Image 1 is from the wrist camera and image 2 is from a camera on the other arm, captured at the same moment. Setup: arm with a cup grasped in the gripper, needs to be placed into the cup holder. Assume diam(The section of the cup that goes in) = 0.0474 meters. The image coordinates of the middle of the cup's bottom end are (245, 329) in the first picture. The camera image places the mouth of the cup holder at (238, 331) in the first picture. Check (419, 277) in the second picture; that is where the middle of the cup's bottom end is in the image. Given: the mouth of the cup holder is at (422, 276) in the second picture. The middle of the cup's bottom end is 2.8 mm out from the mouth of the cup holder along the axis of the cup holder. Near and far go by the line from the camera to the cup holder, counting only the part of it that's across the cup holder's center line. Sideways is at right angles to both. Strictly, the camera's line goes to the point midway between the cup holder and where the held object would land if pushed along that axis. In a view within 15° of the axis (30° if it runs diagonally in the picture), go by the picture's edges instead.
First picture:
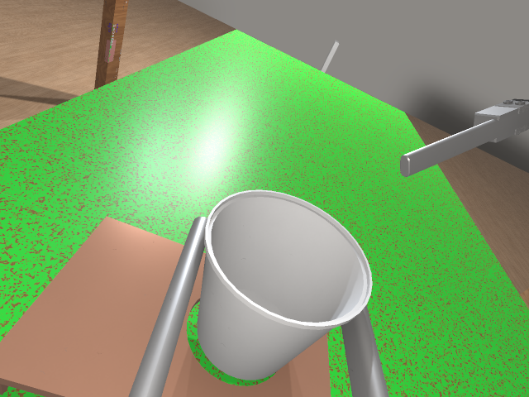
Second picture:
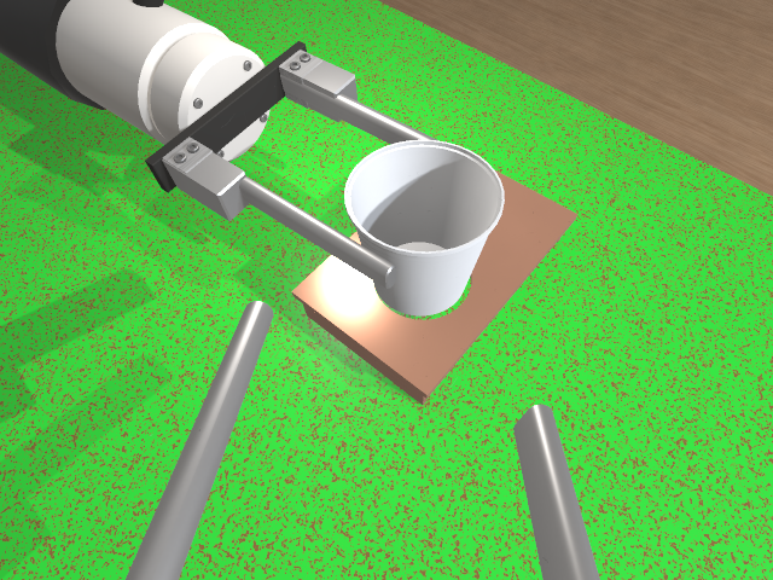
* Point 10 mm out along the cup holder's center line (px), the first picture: (245, 319)
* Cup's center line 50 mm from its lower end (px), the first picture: (282, 262)
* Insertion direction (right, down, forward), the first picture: [-0.39, 0.74, 0.55]
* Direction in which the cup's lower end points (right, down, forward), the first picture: [-0.33, 0.75, 0.57]
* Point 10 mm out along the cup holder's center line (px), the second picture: (422, 265)
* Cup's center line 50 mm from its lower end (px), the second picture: (423, 208)
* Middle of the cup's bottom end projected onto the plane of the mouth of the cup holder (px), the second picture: (419, 280)
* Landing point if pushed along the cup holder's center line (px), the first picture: (243, 332)
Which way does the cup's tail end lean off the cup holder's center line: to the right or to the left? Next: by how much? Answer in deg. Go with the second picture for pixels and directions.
Right, 0.7 degrees
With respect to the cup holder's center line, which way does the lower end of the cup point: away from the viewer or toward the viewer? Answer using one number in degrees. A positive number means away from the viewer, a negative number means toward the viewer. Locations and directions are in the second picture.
-3.3
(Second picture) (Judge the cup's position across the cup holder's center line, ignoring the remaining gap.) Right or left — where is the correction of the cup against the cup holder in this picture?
Right
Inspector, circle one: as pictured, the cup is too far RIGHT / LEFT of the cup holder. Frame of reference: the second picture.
Left
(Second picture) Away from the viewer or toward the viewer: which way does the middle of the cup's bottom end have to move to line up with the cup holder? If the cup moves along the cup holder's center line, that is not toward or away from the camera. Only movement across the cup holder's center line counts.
Away
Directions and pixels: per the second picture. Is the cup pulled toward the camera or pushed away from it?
pulled
